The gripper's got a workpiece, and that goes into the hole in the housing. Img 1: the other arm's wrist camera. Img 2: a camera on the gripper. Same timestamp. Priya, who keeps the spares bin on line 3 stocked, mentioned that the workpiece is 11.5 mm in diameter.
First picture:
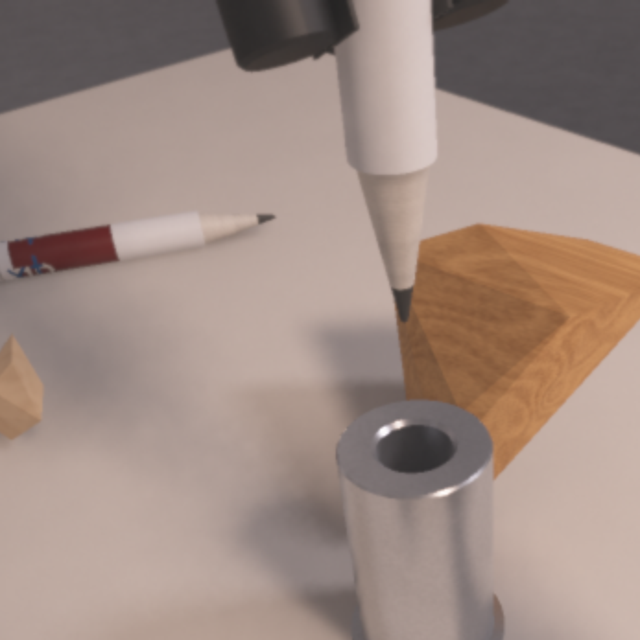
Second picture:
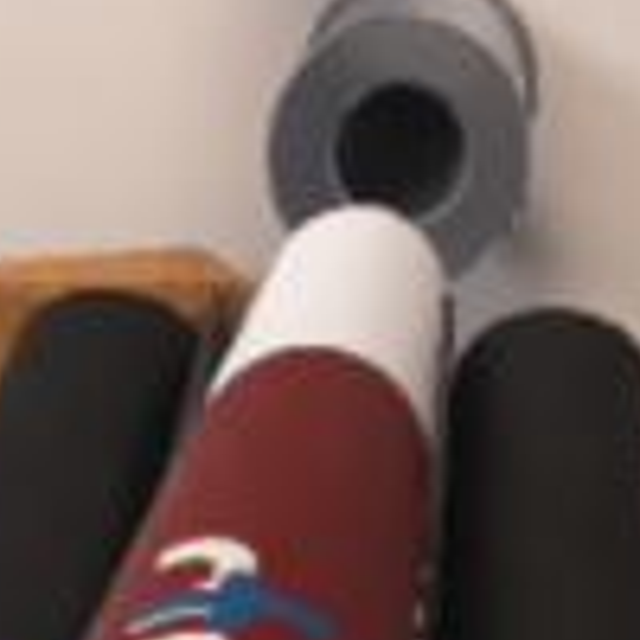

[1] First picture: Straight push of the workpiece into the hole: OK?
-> Yes. It's lined up and straight, so slide it straight in.
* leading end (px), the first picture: (404, 320)
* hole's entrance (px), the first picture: (414, 445)
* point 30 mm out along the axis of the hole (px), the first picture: (401, 276)
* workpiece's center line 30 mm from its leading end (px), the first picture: (388, 107)
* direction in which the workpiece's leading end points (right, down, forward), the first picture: [0.04, 0.74, 0.67]
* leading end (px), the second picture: (382, 212)
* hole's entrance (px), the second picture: (399, 153)
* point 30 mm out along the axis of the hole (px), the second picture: (376, 234)
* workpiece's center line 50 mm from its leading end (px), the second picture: (309, 468)
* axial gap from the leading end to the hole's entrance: 23.0 mm
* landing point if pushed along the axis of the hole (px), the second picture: (399, 153)
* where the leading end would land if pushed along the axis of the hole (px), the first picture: (414, 445)
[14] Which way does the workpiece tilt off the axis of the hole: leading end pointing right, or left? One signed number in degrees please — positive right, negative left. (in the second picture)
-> 0
